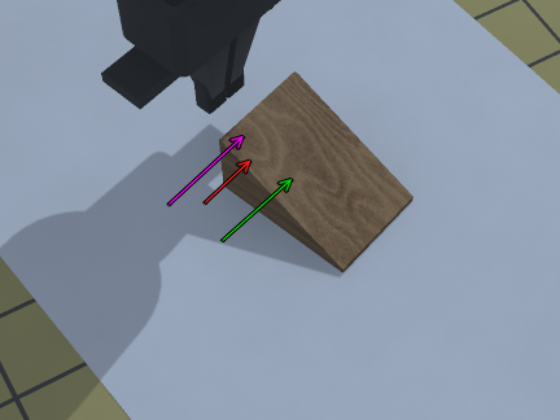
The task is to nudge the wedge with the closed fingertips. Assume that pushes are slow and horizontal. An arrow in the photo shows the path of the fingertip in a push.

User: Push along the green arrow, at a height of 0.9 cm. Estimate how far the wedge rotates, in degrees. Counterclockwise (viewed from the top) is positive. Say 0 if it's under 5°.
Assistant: 0
